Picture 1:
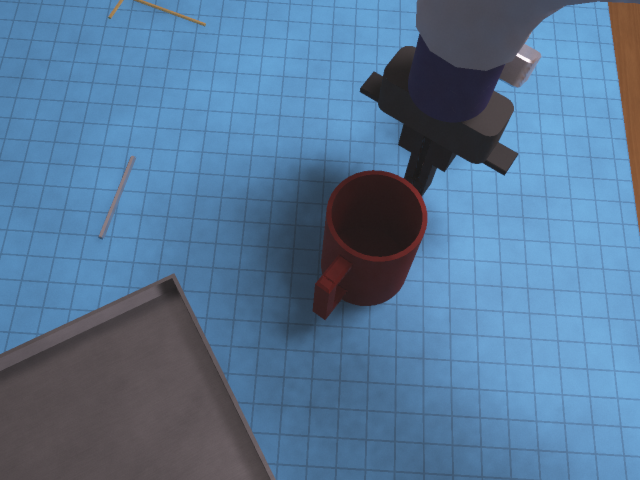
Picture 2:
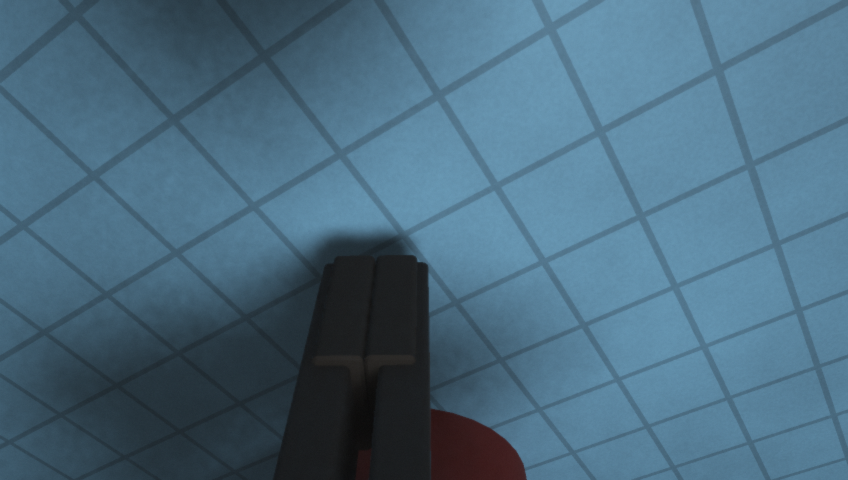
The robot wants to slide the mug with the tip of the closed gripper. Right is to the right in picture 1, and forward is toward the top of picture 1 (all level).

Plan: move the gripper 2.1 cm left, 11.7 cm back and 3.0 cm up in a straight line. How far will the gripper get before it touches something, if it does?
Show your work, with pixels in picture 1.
Path of the gripper's tip: (416, 185) to (402, 306)
Height above the table: 1.2 cm to 4.1 cm
After 3.9 cm, a finger hits the mug at (402, 187).
Answer: About 3.9 cm
